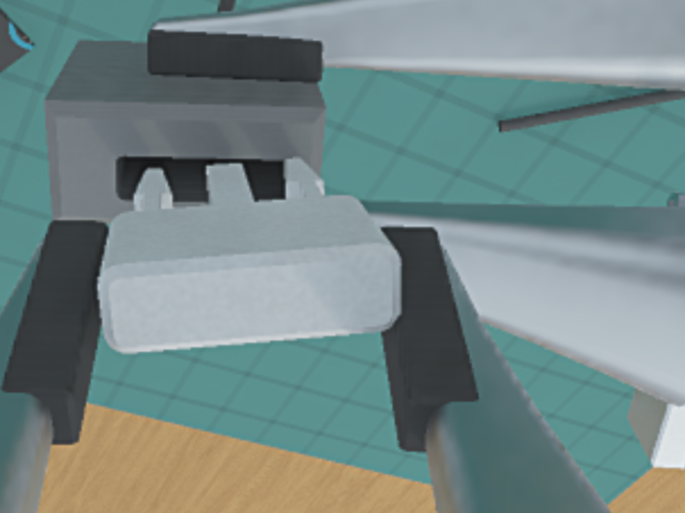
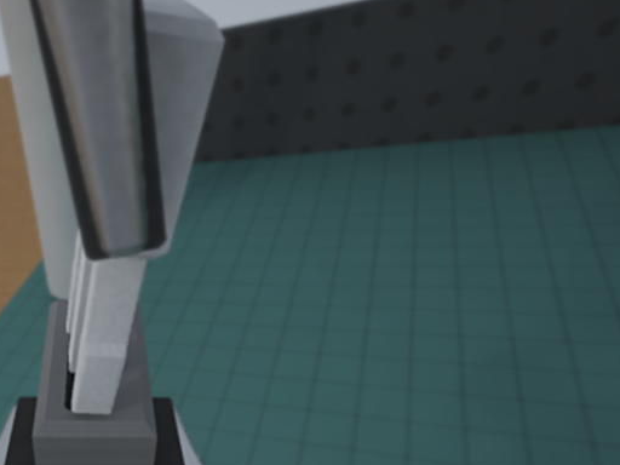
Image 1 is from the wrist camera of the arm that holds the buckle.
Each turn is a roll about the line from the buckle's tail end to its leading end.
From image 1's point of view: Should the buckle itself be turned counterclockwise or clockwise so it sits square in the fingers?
Clockwise

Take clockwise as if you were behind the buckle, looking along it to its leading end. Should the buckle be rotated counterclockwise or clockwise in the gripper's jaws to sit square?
Clockwise

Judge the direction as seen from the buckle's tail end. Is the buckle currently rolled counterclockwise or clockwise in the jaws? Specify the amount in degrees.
Counterclockwise, 4 degrees

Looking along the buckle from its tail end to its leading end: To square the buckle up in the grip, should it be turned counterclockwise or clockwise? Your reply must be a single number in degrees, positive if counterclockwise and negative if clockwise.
-4
